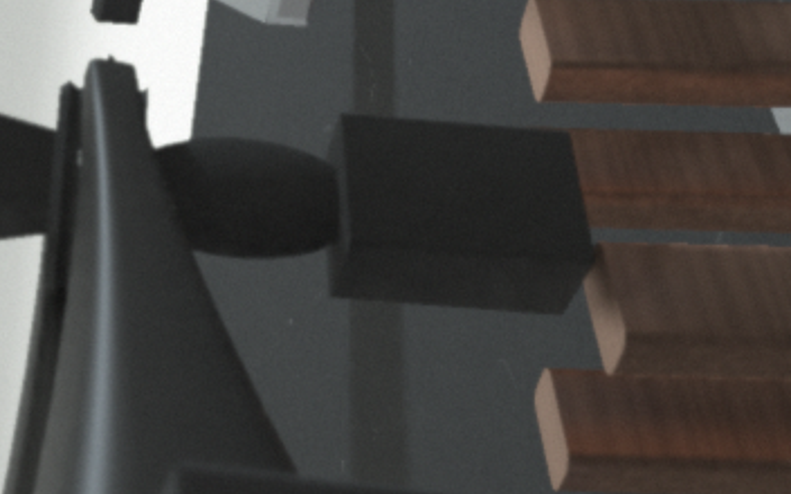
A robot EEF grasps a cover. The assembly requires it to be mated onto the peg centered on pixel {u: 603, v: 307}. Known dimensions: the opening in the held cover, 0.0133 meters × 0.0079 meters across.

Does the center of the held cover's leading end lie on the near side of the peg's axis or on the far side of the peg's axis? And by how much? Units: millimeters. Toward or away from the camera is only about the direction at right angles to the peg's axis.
far side, 7.1 mm
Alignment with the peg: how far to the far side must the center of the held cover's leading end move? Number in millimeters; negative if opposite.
-7.1
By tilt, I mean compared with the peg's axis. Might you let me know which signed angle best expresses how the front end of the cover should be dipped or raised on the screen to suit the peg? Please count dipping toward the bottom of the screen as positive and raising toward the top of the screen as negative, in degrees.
-3°
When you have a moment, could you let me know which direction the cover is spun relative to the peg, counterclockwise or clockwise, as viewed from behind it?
Clockwise
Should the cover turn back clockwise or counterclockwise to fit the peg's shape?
counterclockwise
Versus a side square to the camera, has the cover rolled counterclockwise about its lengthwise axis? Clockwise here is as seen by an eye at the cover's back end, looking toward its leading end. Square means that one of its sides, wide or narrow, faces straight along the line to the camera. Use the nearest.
yes
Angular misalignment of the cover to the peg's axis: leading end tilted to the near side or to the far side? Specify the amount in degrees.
far side, 2°
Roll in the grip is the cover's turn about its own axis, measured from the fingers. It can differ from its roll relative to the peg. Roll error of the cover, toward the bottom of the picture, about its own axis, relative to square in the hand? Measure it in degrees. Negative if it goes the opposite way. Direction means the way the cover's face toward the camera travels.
6
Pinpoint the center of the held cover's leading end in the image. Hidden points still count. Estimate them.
[566, 222]
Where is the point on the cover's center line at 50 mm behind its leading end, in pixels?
[98, 185]
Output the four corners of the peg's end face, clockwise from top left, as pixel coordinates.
[598, 234], [627, 340], [608, 382], [581, 277]
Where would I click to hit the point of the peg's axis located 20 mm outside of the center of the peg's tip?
[403, 301]
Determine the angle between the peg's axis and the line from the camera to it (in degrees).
72°
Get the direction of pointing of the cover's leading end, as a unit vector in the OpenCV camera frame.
[1.00, 0.08, 0.01]
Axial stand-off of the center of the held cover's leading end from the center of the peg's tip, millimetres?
1.4 mm
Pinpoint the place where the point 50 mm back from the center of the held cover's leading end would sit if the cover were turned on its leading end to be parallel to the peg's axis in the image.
[97, 209]
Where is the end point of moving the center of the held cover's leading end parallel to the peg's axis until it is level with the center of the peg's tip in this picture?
[579, 223]
